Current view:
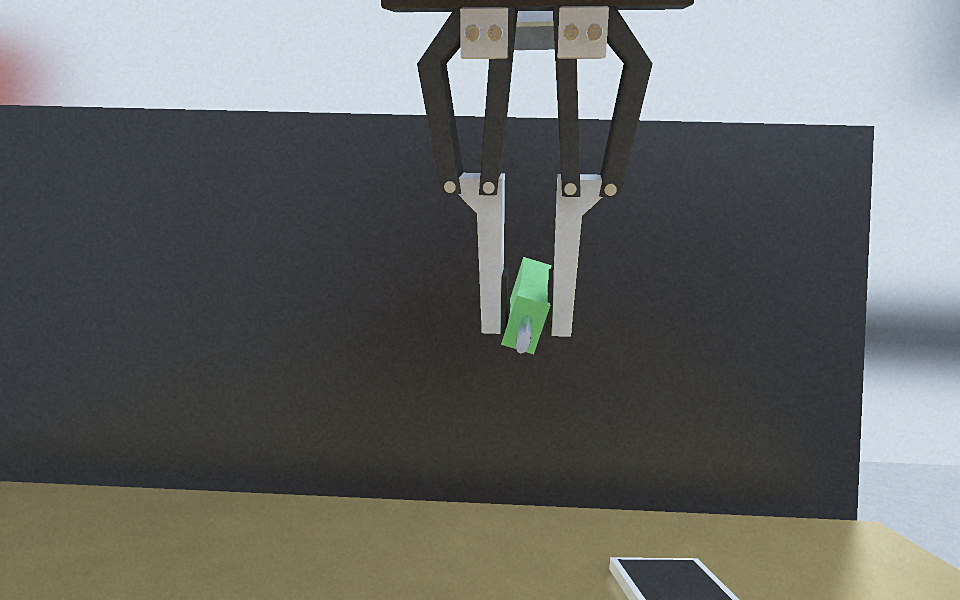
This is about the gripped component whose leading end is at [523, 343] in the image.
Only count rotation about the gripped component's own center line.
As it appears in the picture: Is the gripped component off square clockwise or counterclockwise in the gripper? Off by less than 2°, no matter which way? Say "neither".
Clockwise
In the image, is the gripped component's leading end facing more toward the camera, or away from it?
Toward
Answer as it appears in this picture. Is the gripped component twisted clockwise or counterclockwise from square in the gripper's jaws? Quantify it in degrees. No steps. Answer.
15.7° clockwise
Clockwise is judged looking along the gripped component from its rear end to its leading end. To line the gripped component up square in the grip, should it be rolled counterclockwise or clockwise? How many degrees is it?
15.7° clockwise
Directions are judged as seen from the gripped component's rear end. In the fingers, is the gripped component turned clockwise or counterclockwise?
Counterclockwise
